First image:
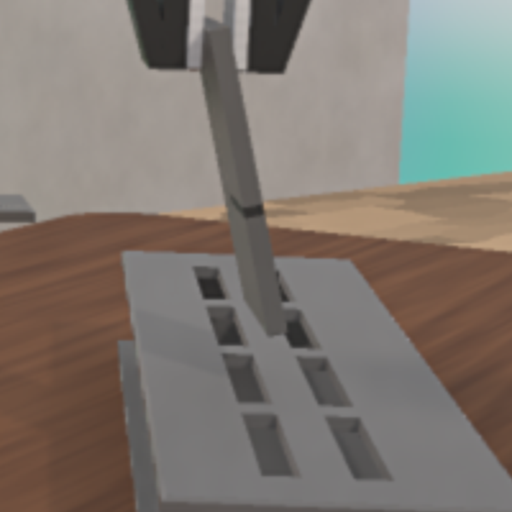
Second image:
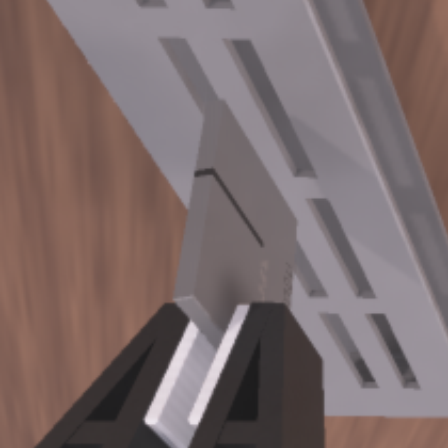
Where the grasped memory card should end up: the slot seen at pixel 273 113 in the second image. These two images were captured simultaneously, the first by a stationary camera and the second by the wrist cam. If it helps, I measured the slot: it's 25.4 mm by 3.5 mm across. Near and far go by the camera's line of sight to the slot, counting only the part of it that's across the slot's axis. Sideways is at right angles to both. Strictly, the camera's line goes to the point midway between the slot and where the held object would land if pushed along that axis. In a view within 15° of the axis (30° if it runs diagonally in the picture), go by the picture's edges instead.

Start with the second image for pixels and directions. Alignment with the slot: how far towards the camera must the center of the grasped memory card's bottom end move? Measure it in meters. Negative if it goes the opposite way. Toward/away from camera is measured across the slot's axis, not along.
0.005
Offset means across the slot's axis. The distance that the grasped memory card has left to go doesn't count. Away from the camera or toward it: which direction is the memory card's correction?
Toward the camera.
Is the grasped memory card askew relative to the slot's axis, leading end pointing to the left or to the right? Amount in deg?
Left, 12°
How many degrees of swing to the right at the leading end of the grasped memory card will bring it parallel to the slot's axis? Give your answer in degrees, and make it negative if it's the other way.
12
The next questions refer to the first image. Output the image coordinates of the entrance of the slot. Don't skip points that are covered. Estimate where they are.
[245, 377]
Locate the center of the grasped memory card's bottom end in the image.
[265, 316]
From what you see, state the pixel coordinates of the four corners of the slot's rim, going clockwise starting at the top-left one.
[221, 353], [253, 354], [272, 404], [237, 402]
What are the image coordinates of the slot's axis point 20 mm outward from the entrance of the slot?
[255, 189]
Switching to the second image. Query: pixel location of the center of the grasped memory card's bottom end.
[255, 164]
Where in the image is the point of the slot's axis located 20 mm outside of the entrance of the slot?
[221, 222]
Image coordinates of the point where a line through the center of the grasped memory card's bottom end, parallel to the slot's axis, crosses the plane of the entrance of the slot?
[269, 134]
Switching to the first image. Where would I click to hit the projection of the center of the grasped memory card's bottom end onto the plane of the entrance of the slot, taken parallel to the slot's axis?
[262, 370]
